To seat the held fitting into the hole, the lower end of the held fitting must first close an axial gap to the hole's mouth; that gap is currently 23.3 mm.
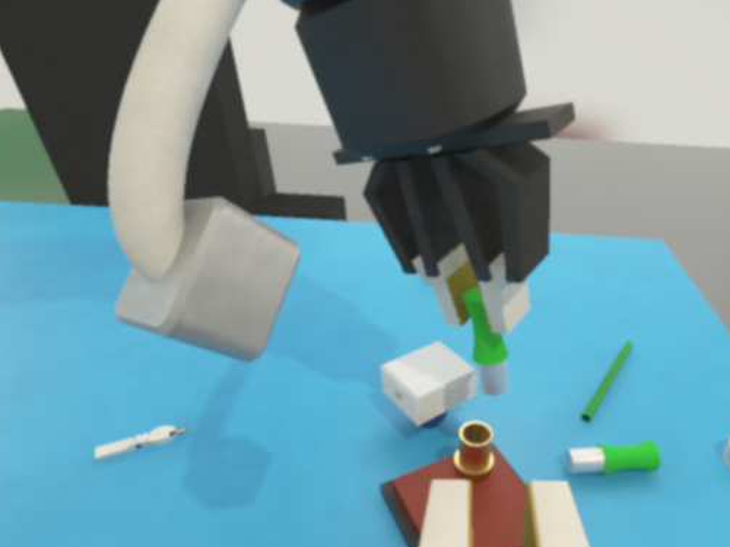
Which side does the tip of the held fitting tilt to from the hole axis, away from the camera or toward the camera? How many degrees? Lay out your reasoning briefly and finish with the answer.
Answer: If it were straight, the held fitting would be seen about 49° from end-on
It's seen about 57° from end-on
Its top leans 57 - 49 = 8° away from the camera, so its tip points toward the camera
Final answer: Toward, 8°
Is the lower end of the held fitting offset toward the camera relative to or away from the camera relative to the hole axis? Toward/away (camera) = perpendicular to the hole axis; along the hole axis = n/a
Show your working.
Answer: Tip at [494, 388], hole at [476, 433]
Gap along the axis ≈ 23.3 mm
Pushed straight in, it lands at [491, 419]
Its miss has a component of 15.5 px away from the camera
Scale that way ≈ 1.31 px/mm
Offset = 15.5 / 1.31 = 11.8 mm
Final answer: Away
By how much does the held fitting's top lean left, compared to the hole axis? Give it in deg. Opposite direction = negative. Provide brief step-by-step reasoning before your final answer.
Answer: Tip at [494, 388]
30 mm back along its center line: [488, 338]
If it were straight, that would be at [499, 342]
The difference has a component of 12.2 px left
At about 2.02 px/mm, that's 12.2 / 2.02 = 6.0 mm
Its top leans asin(6.0 / 30) = 12° that way, so its tip points right
Final answer: 12
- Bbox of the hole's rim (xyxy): [461, 423, 490, 444]
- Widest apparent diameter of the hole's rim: 29 px
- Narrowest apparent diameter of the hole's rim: 21 px
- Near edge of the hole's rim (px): [474, 444]
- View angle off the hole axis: 44°
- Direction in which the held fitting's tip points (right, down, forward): [0.15, 0.88, 0.46]
